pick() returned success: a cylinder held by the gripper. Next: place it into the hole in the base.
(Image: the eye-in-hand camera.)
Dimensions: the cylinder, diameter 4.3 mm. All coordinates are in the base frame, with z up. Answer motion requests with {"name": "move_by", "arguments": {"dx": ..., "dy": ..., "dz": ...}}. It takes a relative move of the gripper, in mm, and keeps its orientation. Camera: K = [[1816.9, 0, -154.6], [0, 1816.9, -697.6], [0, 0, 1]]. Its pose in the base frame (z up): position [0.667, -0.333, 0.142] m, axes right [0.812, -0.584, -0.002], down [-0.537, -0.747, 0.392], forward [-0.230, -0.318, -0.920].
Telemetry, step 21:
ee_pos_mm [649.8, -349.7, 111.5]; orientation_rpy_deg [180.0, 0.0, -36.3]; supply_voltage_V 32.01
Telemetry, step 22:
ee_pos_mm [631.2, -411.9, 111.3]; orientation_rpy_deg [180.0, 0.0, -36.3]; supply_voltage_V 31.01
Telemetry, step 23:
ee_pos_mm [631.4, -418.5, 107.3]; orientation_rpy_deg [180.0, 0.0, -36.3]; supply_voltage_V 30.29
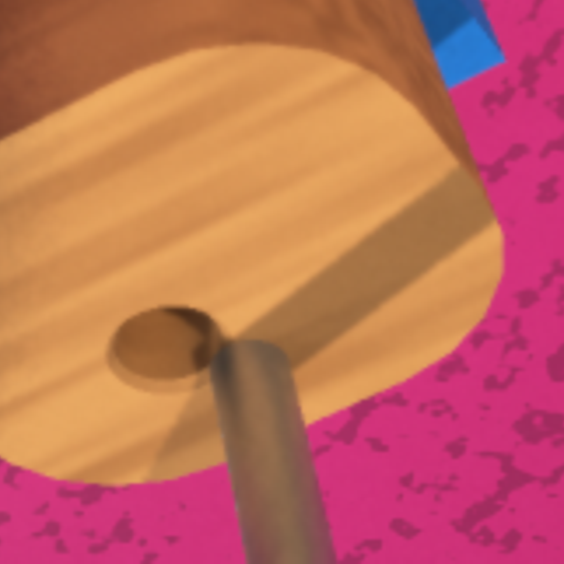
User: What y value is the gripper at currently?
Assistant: -418.5 mm

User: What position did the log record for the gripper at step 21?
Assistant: [649.8, -349.7, 111.5]
